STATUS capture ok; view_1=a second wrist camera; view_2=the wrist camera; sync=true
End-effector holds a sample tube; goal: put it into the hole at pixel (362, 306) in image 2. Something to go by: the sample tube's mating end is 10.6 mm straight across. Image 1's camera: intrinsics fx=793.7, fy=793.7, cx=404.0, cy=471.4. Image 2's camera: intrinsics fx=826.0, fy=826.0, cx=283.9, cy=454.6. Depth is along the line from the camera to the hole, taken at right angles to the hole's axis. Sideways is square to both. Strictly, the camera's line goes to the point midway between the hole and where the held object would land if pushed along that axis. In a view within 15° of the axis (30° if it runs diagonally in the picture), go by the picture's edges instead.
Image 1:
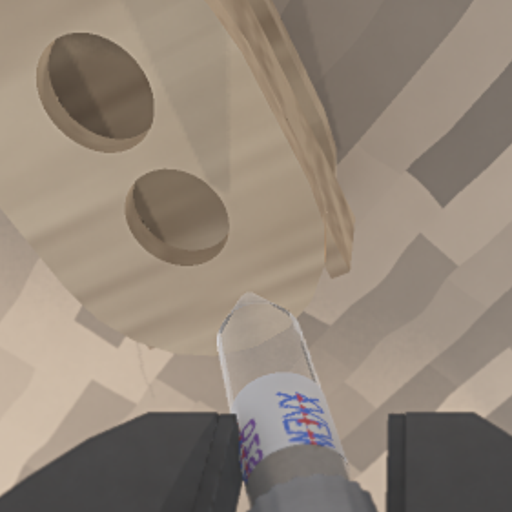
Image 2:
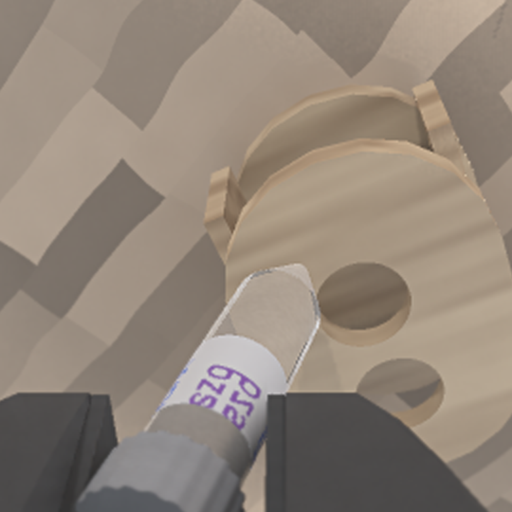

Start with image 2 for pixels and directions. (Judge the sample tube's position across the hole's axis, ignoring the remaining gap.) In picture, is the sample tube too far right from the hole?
No

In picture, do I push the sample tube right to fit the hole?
Yes

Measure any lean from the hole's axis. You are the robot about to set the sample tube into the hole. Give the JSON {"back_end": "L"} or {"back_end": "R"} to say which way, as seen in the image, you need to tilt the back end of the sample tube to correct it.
{"back_end": "R"}

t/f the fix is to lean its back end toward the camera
false

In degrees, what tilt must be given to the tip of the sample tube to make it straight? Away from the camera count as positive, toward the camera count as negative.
-2°

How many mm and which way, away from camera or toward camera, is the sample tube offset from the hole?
10 mm toward the camera.
